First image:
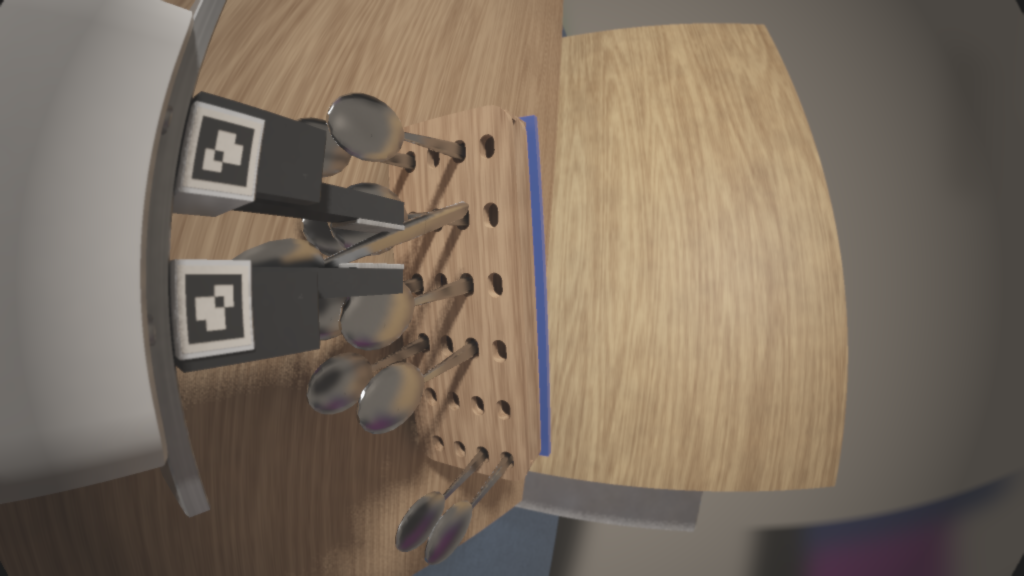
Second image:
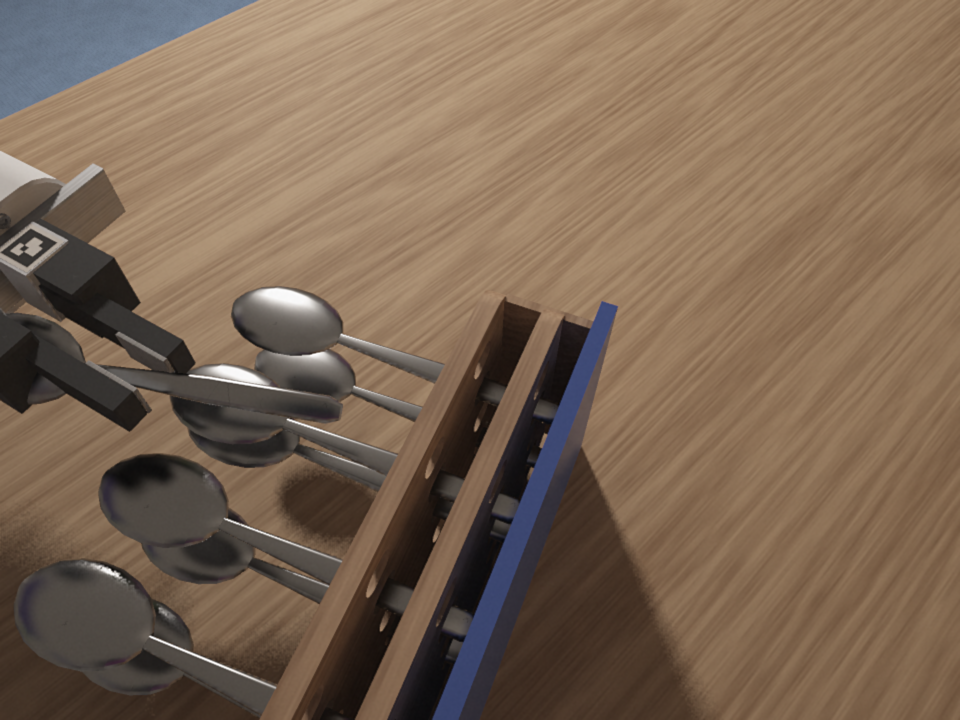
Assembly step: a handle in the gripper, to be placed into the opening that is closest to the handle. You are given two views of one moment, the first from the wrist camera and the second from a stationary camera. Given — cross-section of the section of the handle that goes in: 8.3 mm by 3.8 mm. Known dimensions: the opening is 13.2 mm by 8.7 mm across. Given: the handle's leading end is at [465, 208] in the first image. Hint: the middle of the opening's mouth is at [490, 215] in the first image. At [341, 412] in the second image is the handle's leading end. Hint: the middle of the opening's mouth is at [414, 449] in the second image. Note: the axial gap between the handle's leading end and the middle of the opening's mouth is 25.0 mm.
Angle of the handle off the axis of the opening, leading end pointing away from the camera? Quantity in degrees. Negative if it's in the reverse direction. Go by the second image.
4.8
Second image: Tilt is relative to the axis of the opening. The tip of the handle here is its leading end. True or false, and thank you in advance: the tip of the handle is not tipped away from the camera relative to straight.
False
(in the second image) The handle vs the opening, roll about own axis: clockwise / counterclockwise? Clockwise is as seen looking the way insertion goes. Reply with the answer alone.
Clockwise
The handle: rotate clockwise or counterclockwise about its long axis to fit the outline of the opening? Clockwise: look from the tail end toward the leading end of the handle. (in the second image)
Counterclockwise
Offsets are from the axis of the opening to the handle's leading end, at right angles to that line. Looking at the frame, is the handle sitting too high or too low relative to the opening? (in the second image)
Too high
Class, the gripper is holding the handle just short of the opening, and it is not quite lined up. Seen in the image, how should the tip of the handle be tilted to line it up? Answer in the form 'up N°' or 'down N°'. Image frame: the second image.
down 10.8°
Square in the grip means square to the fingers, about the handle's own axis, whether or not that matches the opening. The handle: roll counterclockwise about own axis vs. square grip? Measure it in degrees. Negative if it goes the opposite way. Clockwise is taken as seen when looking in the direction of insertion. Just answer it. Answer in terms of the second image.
-31.4
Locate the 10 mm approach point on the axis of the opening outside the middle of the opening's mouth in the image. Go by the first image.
[481, 215]
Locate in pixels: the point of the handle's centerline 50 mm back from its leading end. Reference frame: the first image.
[393, 236]
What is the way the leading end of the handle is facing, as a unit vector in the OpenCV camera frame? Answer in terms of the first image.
[0.38, -0.36, 0.85]
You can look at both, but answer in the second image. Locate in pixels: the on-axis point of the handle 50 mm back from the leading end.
[180, 385]
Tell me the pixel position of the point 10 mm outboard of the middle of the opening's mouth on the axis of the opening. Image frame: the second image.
[383, 437]
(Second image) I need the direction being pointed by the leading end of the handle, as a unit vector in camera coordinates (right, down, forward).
[0.98, 0.15, -0.09]
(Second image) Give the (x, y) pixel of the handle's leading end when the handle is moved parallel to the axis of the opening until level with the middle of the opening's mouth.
[418, 441]
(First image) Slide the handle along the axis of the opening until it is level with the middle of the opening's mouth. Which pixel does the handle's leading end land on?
[491, 209]
